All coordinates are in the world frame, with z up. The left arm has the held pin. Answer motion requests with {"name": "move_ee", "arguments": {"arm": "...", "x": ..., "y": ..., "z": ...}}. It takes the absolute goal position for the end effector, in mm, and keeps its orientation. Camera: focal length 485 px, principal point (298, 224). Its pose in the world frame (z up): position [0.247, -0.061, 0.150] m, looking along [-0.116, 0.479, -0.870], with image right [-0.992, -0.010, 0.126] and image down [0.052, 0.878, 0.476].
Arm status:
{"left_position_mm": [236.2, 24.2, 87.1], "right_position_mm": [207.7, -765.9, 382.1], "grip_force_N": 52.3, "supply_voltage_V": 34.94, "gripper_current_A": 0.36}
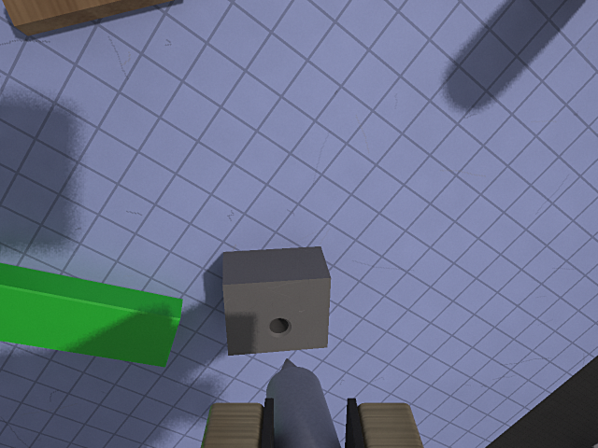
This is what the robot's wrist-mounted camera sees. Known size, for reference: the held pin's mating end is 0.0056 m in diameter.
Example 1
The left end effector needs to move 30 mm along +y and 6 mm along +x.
{"name": "move_ee", "arguments": {"arm": "left", "x": 242.2, "y": 54.2, "z": 87.1}}
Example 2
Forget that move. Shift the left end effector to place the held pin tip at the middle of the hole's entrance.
{"name": "move_ee", "arguments": {"arm": "left", "x": 235.7, "y": 39.2, "z": 56.2}}
